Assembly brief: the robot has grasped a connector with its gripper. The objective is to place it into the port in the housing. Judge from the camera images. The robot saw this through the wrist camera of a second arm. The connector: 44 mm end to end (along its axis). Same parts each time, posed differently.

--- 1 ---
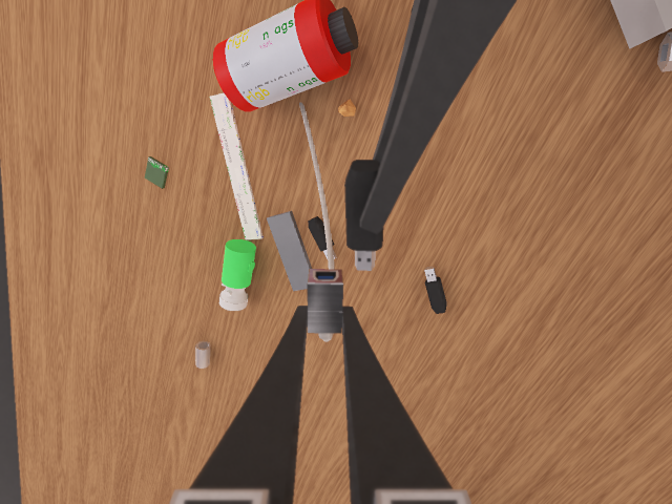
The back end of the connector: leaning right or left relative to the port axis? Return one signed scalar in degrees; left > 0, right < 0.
3

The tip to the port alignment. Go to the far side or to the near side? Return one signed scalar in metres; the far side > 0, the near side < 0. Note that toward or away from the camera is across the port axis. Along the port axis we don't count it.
0.0020
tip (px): (364, 264)
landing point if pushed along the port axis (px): (364, 279)
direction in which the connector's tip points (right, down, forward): [0.04, 0.77, 0.63]

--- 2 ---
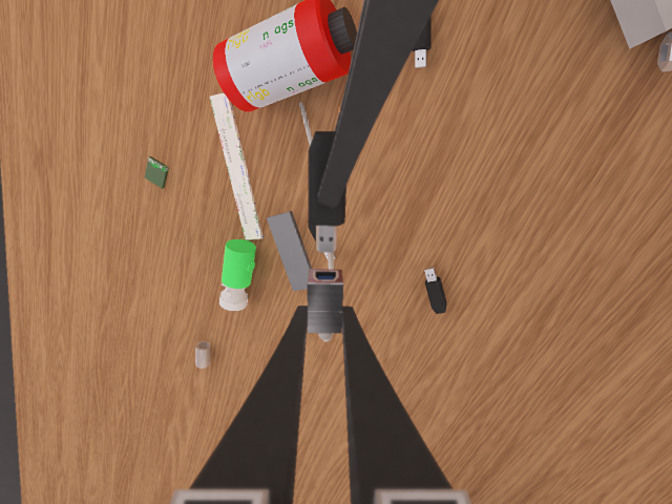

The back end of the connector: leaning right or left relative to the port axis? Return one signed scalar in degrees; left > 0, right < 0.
0

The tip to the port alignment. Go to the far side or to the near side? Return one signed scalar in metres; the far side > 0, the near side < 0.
0.0040
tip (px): (326, 248)
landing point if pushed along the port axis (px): (325, 280)
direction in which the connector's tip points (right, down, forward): [-0.03, 0.90, 0.43]

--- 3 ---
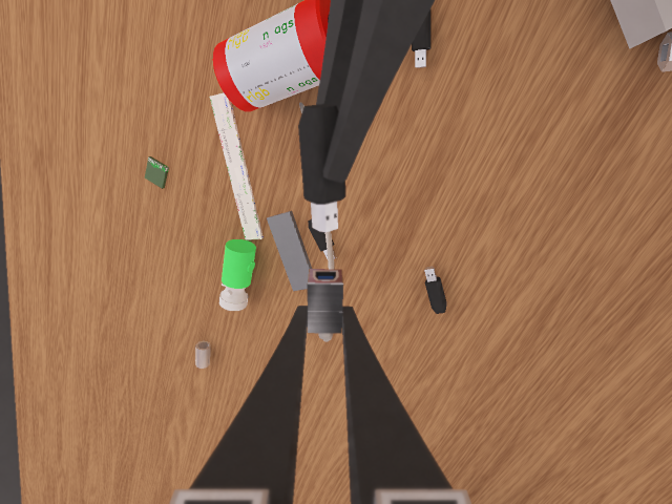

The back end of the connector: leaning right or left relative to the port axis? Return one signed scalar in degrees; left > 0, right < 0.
4

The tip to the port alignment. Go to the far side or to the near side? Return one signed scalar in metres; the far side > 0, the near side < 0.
0.0051
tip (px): (326, 228)
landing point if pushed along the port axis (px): (325, 281)
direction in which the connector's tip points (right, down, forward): [0.04, 0.89, 0.45]
